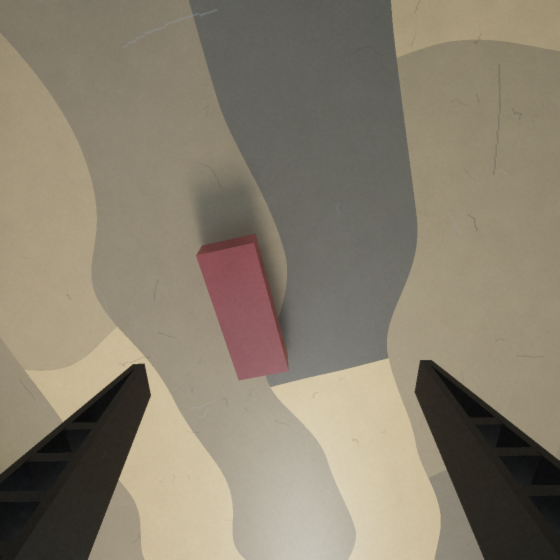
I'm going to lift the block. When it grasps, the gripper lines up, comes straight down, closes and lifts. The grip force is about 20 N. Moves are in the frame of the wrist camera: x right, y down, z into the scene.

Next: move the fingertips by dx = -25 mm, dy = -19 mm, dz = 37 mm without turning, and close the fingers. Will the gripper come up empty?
No.

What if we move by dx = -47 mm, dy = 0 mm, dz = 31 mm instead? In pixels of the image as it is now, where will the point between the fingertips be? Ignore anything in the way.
(153, 355)

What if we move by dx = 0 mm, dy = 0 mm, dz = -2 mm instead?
(282, 380)
